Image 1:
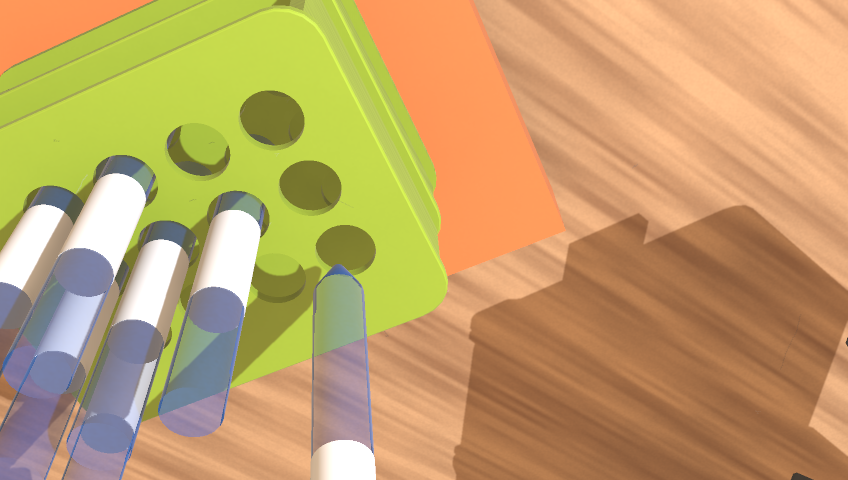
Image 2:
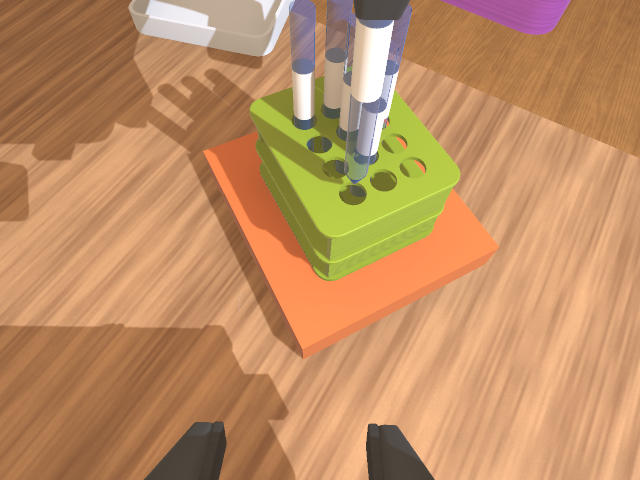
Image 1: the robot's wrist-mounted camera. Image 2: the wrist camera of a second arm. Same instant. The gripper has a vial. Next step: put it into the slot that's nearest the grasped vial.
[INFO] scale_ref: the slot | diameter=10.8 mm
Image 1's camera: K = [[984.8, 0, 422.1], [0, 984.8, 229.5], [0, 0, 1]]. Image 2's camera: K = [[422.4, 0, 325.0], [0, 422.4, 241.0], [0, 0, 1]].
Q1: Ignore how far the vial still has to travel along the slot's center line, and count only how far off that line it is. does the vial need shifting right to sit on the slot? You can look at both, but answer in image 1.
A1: yes

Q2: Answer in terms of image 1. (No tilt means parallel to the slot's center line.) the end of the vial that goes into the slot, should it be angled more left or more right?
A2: right

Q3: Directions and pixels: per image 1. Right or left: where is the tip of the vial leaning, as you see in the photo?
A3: left
